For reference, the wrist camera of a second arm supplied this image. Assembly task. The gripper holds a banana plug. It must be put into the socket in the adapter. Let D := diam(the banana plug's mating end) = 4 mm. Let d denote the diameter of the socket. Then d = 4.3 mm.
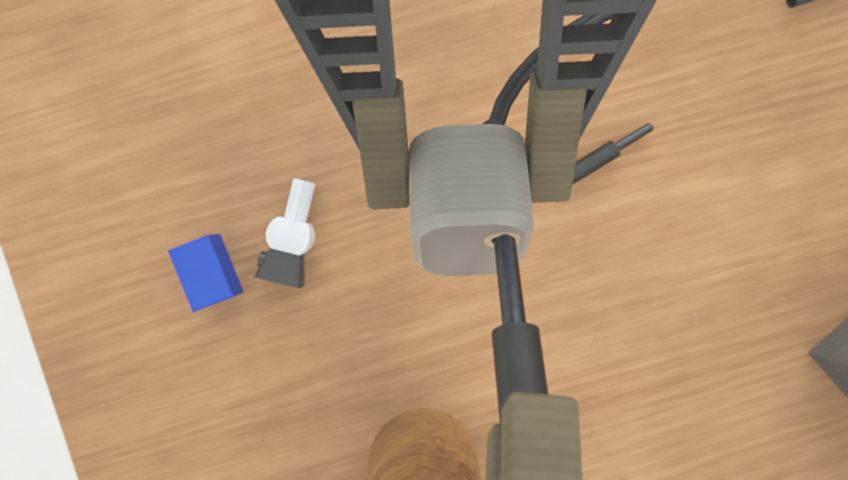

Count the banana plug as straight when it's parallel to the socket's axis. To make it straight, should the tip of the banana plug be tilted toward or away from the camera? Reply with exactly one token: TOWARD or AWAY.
TOWARD

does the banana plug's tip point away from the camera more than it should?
yes

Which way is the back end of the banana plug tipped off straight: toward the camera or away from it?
The back end is tipped toward the camera.

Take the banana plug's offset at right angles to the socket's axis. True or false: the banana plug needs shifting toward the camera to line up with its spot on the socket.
False

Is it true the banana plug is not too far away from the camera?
Yes

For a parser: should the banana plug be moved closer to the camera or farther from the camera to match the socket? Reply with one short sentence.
It should be moved farther from the camera.
